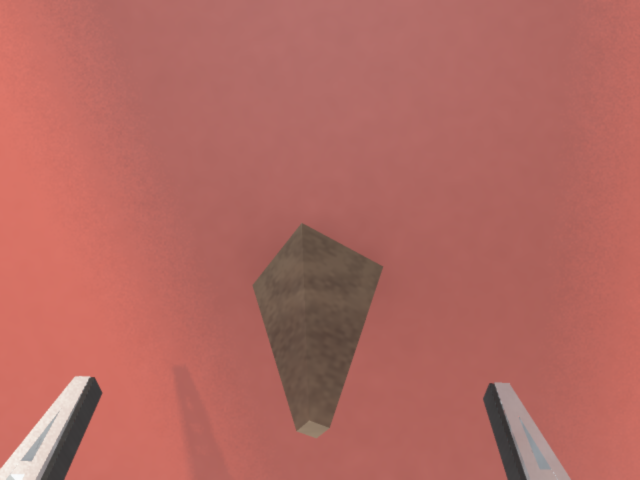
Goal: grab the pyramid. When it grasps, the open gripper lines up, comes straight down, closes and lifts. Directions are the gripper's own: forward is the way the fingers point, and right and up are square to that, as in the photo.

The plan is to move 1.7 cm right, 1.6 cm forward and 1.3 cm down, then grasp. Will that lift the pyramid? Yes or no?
No
